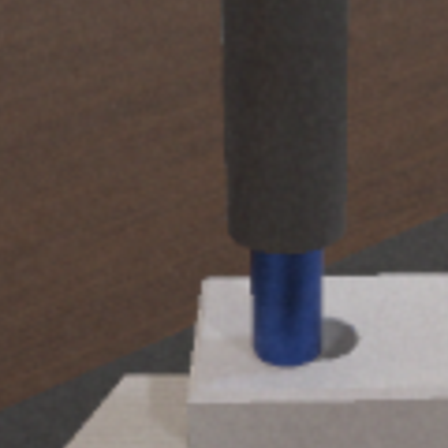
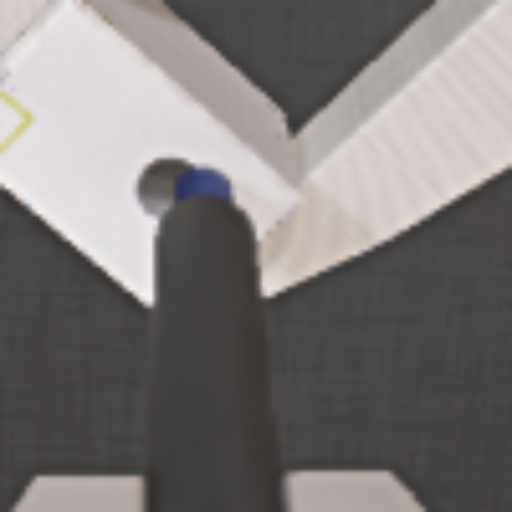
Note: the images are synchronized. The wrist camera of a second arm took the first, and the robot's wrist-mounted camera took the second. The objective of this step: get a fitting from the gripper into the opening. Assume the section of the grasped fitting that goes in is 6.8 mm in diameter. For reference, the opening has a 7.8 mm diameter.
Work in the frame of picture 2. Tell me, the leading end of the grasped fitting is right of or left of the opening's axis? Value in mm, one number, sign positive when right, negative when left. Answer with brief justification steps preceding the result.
Tip at [203, 193], opening at [170, 190]
Gap along the axis ≈ 0.2 mm
Pushed straight in, it lands at [203, 192]
Its miss has a component of 32.5 px right
Scale that way ≈ 8.84 px/mm
Offset = 32.5 / 8.84 = 3.7 mm
So: +3.7
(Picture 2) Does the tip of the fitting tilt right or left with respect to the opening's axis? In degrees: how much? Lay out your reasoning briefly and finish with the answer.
Tip at [203, 193]
50 mm back along its center line: [211, 418]
If it were straight, that would be at [228, 414]
The difference has a component of 17.1 px left
At about 11.61 px/mm, that's 17.1 / 11.61 = 1.5 mm
Its back end leans asin(1.5 / 50) = 2° that way, so its tip points right
So: right, 2°
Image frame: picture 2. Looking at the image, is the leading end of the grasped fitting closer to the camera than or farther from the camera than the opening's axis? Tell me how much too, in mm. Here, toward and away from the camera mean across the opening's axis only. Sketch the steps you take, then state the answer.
Picture 2: tip at [203, 193], opening at [170, 190]
Picture 1: tip at [288, 349], opening at [318, 337]
Let g be the gap along the axis, d the offset away from picture 2's camera, and s the offset to the right in picture 2
s ≈ 3.7 mm
In picture 2 it looks 0.6 mm out along the axis: 0.38 g + 0.93 d - 0.02 s = 0.6
In picture 1 it looks -1.1 mm out along the axis: 0.84 g + 0.36 d - 0.41 s = -1.1
Solving: g = 0.2 mm, d = 0.6 mm
So: farther, 0.6 mm
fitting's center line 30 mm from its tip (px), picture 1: [284, 52]
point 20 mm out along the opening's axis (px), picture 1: [315, 152]
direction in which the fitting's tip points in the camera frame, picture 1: [-0.01, 0.89, 0.45]
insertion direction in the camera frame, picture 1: [0.01, 0.88, 0.48]
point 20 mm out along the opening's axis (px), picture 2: [175, 264]
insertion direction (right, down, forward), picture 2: [-0.01, -0.42, 0.91]
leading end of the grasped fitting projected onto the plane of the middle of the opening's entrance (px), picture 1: [288, 351]
